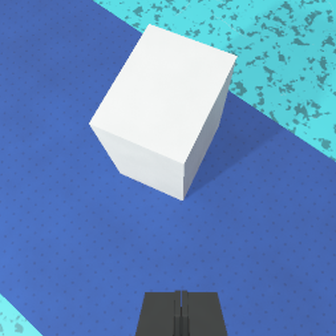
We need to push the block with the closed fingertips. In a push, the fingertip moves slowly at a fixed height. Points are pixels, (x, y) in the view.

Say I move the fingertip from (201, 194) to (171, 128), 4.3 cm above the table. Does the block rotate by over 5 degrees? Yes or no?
Yes
